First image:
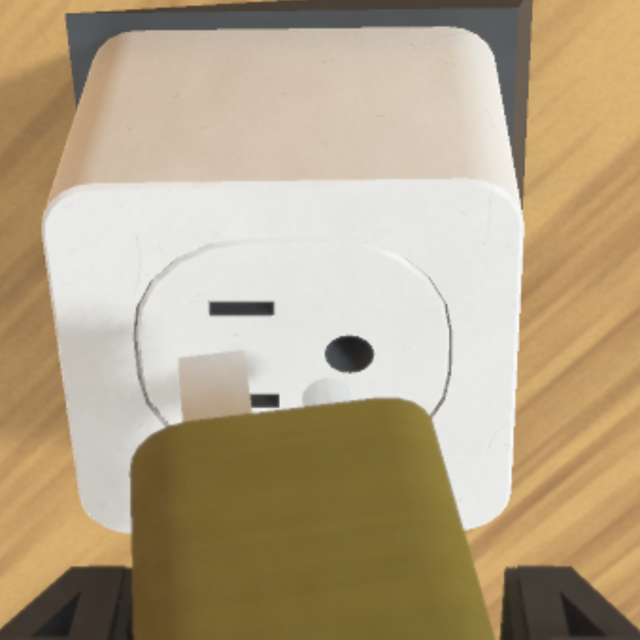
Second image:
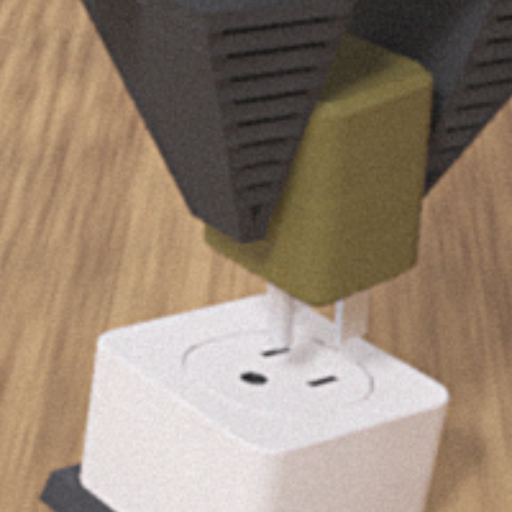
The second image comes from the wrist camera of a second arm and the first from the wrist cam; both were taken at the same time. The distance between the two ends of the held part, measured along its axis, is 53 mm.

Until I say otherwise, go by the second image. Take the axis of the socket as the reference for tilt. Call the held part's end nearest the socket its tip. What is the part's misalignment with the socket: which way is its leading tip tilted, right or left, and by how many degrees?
Right, 6 degrees

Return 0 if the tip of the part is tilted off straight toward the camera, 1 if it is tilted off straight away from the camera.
1

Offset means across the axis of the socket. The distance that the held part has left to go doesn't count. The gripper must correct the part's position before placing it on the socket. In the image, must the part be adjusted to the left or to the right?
To the left

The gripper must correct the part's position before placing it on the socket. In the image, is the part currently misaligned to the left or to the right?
To the right
